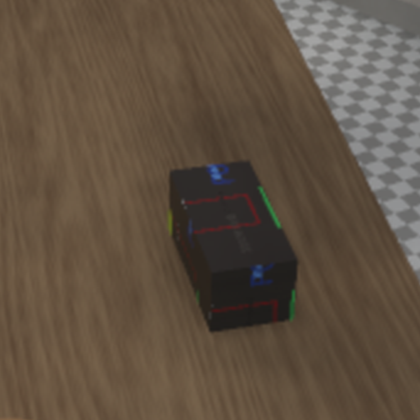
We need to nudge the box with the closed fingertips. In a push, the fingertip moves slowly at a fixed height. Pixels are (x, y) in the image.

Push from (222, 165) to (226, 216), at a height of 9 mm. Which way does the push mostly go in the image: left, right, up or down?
down

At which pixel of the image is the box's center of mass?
(230, 243)

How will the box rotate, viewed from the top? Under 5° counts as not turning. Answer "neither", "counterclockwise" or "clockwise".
neither
